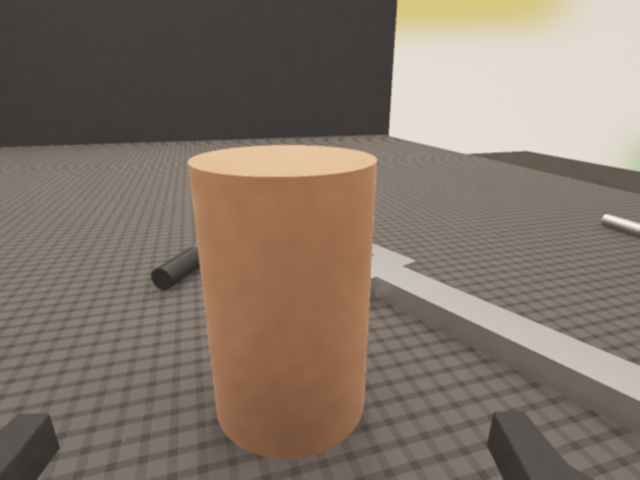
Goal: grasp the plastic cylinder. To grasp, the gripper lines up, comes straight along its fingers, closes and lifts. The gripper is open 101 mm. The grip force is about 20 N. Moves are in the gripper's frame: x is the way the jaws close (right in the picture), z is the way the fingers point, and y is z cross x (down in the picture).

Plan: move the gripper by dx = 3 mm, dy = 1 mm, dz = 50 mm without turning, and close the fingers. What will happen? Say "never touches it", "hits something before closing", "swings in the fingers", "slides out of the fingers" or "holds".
slides out of the fingers

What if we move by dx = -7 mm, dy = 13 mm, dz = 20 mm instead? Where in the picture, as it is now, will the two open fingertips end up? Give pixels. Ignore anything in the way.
(82, 411) and (431, 409)

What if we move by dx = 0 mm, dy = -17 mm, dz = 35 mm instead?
(113, 292) and (451, 291)
